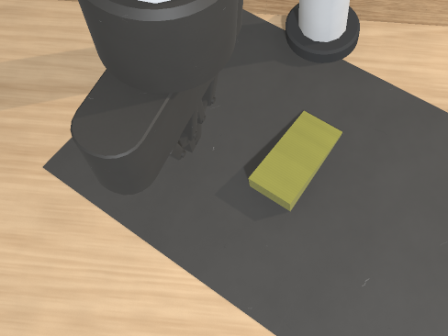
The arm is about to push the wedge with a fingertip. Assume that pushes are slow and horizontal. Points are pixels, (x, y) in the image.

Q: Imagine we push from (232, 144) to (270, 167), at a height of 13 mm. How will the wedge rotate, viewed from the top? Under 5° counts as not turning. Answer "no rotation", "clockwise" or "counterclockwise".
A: counterclockwise
